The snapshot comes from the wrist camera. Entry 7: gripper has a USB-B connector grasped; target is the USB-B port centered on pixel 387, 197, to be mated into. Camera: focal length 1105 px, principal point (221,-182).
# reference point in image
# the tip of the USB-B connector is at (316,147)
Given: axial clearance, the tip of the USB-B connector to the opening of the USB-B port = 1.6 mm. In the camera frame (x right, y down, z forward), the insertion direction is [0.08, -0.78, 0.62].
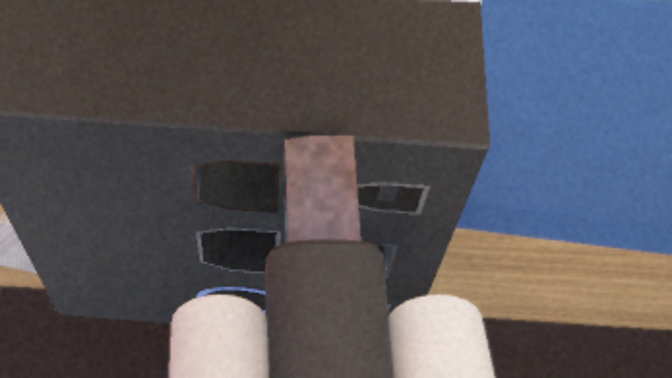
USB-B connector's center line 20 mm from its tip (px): (327,342)
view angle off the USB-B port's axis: 70°
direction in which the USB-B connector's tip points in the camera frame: [0.00, -0.79, 0.61]
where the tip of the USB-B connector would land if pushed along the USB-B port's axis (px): (317,133)
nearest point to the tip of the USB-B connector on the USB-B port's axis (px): (387,210)

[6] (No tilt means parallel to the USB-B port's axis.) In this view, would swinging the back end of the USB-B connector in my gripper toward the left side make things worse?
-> No

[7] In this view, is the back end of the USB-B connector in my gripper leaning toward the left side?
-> No

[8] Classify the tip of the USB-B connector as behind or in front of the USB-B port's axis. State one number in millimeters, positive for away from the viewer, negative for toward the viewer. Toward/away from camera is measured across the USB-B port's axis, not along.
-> -18.9
